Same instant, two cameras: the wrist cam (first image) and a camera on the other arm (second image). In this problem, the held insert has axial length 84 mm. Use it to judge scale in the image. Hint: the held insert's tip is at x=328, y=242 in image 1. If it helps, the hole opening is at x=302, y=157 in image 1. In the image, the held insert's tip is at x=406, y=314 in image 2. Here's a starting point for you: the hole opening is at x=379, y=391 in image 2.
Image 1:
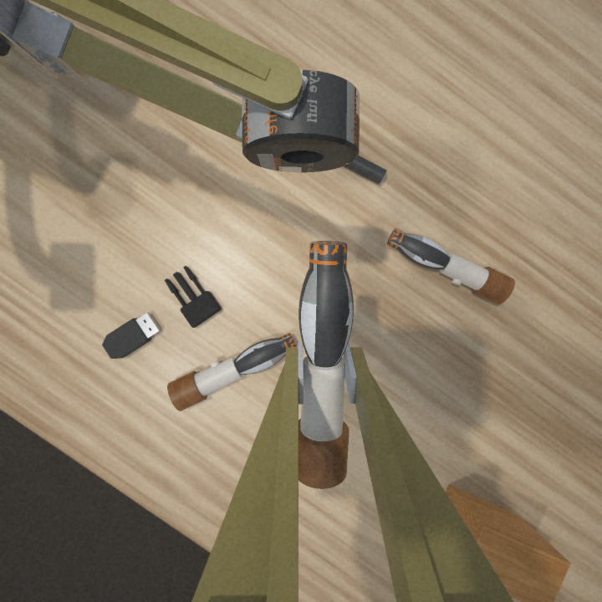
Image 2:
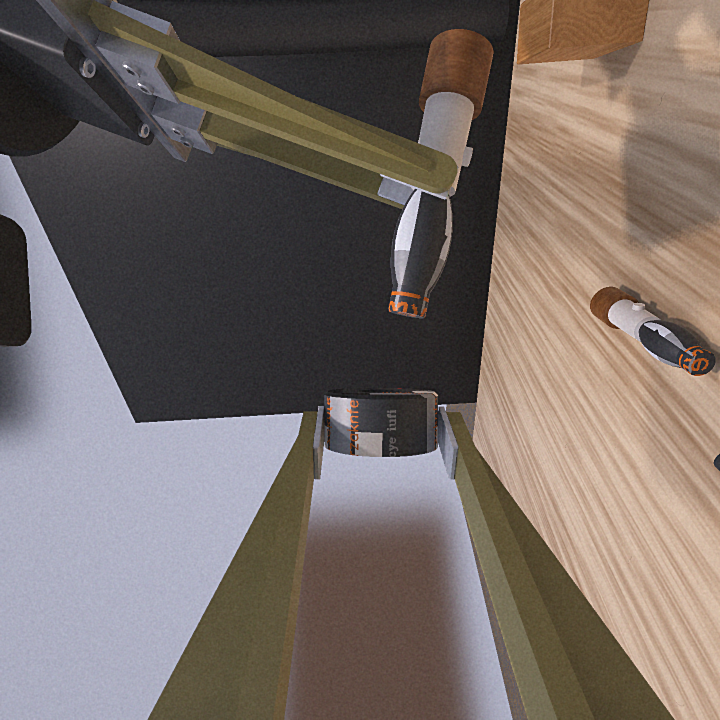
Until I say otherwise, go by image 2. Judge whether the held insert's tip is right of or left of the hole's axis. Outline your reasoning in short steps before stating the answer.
Tip at x=406, y=314, hole at x=379, y=391
Gap along the axis ≈ 23.6 mm
Pushed straight in, it lands at x=405, y=389
Its miss has a component of 26.6 px right
Scale that way ≈ 3.27 px/mm
Offset = 26.6 / 3.27 = 8.1 mm
So: Right
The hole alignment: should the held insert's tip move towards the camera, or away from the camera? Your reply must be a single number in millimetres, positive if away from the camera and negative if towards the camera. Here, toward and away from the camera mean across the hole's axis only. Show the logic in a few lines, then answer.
Image 2: tip at x=406, y=314, hole at x=379, y=391
Image 1: tip at x=328, y=242, hole at x=302, y=157
Let g be the gap along the axis, d the offset away from image 2's camera, and s the offset to the right in image 2
s ≈ 8.1 mm
In image 2 it looks 24.1 mm out along the axis: 1.0 g + 0.07 d = 24.1
In image 1 it looks 8.4 mm across the axis (right is positive): 1.0 d - 0.09 s = 8.4
Solving: g = 23.5 mm, d = 9.1 mm
So: -9.1
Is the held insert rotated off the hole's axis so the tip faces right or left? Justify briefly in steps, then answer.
Tip at x=406, y=314
50 mm back along its center line: x=438, y=158
If it were straight, that would be at x=407, y=155
The difference has a component of 31.9 px right
At about 3.2 px/mm, that's 31.9 / 3.2 = 10.0 mm
Its back end leans asin(10.0 / 50) = 12° that way, so its tip points left
So: Left
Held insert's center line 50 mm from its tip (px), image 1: x=323, y=387
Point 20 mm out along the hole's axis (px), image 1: x=301, y=227
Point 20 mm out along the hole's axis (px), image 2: x=379, y=323
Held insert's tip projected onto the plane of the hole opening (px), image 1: x=329, y=166
